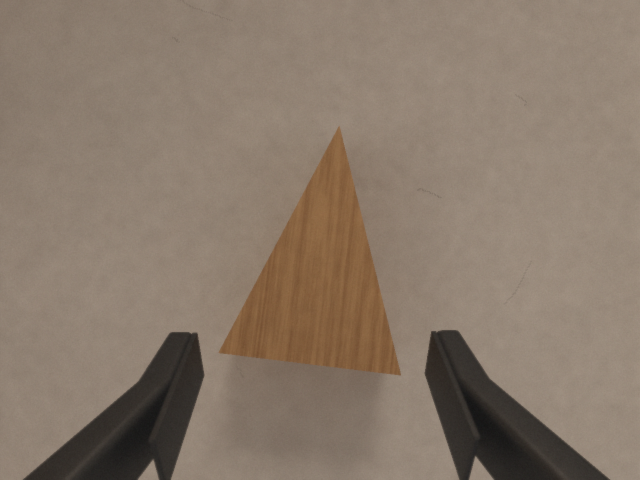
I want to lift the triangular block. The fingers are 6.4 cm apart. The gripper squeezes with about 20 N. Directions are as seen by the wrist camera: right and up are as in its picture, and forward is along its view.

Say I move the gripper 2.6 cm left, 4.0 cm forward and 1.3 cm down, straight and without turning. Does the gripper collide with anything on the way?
Yes.

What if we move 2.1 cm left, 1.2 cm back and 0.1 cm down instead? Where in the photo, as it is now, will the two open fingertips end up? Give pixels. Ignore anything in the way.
(102, 371) and (356, 369)

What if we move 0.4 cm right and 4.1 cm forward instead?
(242, 324) and (409, 323)

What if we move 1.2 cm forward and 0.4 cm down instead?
(212, 356) and (417, 354)

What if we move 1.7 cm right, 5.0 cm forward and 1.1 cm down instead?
(280, 345) and (438, 344)

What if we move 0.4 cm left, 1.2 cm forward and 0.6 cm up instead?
(200, 324) and (406, 323)

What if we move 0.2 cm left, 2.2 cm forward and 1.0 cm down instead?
(214, 364) and (404, 363)
